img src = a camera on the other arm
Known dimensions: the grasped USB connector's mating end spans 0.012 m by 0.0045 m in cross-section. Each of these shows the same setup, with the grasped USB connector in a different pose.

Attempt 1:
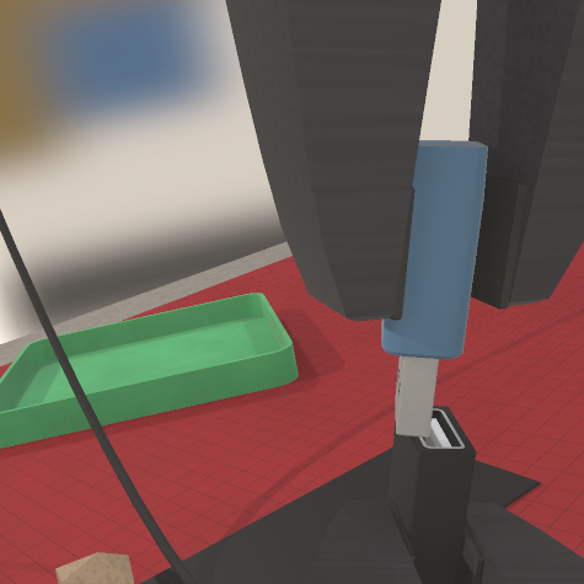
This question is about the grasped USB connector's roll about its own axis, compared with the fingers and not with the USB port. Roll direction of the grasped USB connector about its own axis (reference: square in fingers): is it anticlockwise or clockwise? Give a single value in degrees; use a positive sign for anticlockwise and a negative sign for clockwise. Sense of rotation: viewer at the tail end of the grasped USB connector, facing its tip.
-30
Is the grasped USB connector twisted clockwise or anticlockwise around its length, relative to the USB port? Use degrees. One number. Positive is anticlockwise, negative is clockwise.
-10
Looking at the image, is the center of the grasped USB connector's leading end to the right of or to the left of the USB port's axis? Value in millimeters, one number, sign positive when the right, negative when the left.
-3
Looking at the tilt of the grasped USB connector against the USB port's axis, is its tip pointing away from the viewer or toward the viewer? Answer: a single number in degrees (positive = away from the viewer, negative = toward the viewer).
0
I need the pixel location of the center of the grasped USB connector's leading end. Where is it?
(411, 418)

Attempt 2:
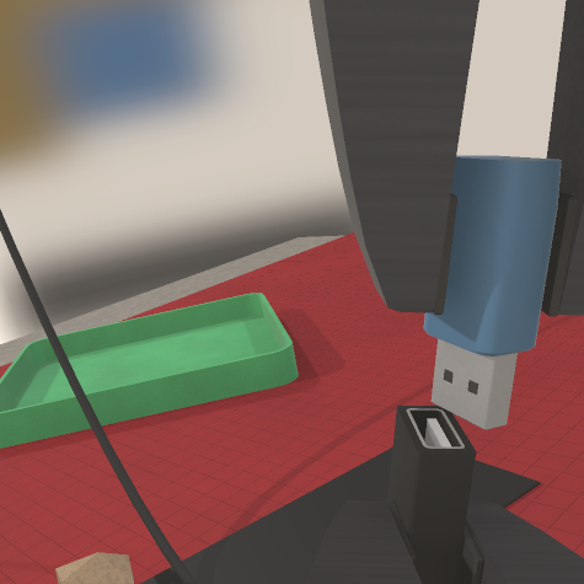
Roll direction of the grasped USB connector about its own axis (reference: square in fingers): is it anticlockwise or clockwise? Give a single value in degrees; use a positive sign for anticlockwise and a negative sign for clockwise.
27
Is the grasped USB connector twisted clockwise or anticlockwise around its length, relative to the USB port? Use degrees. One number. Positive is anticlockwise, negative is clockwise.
27
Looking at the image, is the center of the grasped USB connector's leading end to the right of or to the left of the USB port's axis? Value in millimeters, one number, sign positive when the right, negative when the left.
5
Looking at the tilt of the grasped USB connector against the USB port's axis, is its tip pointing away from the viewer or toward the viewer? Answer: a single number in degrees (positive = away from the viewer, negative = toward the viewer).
-2
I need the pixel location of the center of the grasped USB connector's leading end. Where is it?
(467, 413)

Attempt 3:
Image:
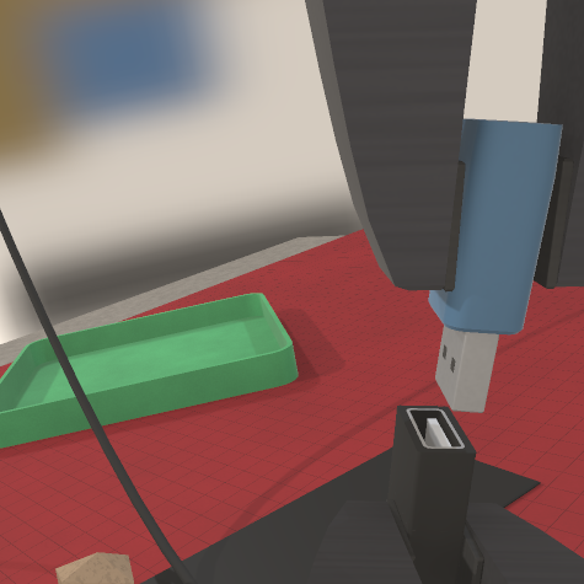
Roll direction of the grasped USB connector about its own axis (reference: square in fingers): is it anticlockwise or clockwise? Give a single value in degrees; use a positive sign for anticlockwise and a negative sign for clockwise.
-3
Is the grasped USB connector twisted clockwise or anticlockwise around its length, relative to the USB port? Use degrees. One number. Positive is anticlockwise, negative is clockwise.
-2
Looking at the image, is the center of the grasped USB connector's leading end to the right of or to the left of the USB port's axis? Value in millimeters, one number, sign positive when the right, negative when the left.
3
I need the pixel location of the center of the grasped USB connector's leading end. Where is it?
(457, 395)

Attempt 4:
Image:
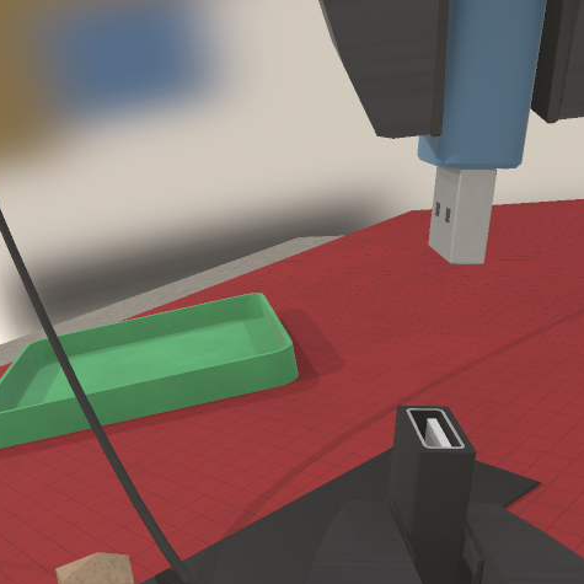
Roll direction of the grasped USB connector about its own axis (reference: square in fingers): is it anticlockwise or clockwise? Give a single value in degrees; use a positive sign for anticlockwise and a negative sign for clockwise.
1
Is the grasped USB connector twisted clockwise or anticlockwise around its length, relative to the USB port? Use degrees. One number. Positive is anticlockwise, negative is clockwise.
0
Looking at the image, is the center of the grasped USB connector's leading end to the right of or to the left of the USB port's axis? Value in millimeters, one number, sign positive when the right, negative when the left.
0
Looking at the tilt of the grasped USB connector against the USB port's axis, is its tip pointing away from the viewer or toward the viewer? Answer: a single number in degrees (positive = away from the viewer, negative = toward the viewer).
0
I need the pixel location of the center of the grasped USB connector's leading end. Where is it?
(454, 254)

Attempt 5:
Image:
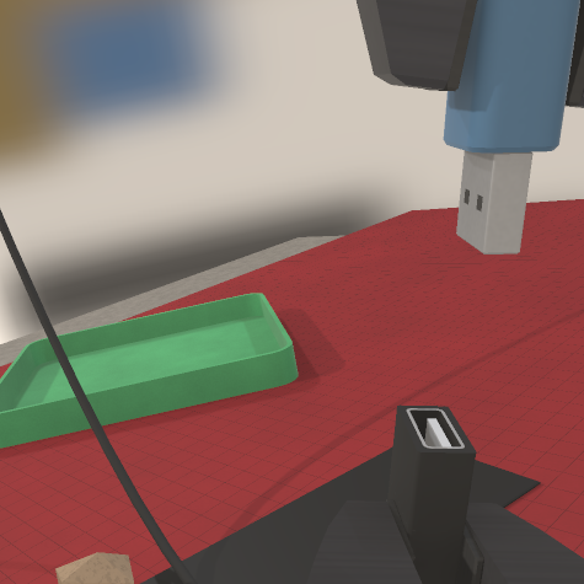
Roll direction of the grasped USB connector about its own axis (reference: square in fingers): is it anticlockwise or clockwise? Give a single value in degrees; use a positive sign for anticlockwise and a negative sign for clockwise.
0
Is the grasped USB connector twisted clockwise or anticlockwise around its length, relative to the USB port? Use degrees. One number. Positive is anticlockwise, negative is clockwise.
1
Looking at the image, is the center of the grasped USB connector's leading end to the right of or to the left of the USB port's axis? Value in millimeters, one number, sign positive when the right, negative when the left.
4
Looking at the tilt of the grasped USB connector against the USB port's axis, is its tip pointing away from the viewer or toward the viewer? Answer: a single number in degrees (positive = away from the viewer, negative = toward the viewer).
2
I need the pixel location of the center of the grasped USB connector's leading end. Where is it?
(485, 244)

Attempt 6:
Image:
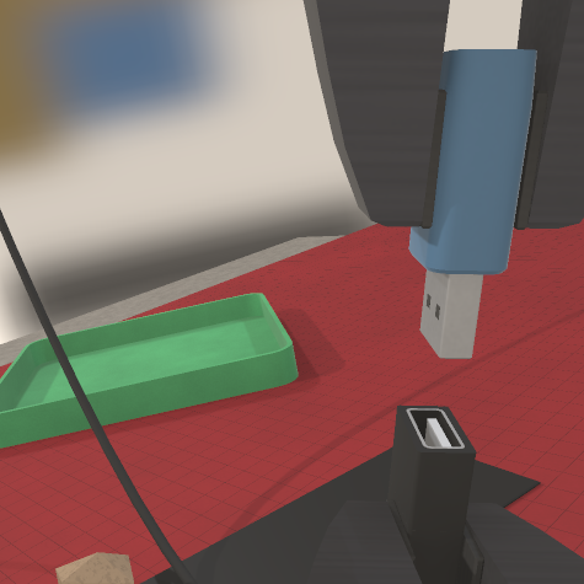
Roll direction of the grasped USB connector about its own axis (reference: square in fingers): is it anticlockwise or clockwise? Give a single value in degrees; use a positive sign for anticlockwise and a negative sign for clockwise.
0
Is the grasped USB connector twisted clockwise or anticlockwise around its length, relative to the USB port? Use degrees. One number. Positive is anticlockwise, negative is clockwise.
0
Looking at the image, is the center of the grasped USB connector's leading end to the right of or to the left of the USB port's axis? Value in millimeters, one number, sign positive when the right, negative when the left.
0
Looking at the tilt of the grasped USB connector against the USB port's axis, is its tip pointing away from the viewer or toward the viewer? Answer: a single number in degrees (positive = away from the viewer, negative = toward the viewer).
0
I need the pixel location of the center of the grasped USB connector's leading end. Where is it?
(444, 344)

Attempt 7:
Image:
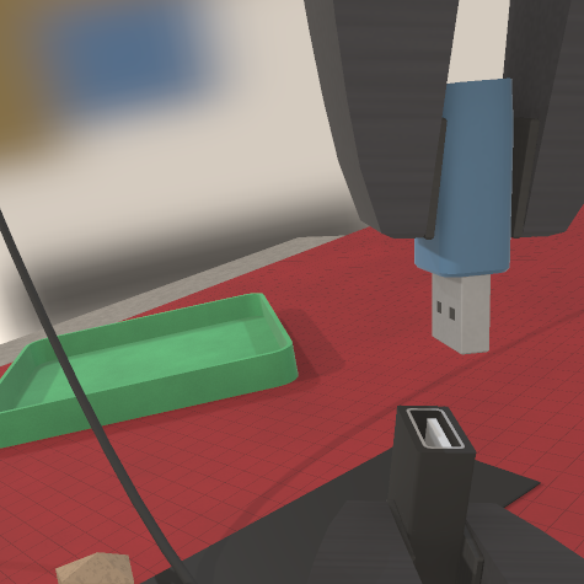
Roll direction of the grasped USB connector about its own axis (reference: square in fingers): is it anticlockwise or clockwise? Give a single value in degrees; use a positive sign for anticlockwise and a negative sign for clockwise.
0
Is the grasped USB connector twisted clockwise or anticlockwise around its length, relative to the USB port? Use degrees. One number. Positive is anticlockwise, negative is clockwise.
7
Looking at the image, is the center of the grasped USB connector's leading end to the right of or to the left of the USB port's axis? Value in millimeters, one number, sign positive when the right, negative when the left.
2
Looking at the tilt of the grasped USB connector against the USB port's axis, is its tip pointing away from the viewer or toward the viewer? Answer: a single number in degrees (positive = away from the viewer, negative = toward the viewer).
-3
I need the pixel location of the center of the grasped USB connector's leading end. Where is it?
(459, 344)
